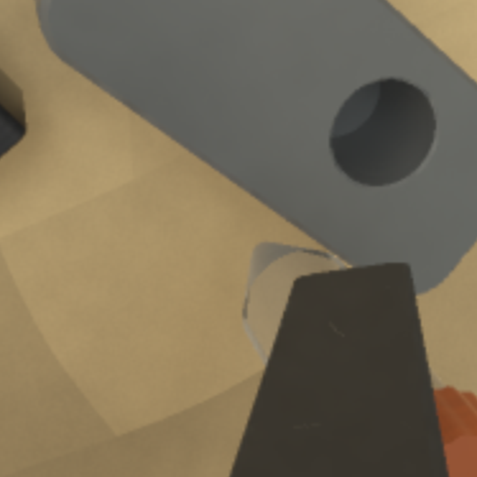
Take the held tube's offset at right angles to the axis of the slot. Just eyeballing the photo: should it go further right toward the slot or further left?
It should go further right.
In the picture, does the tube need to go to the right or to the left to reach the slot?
It needs to go to the right.
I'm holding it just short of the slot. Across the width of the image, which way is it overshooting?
To the left.
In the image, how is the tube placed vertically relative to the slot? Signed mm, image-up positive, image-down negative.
-12 mm
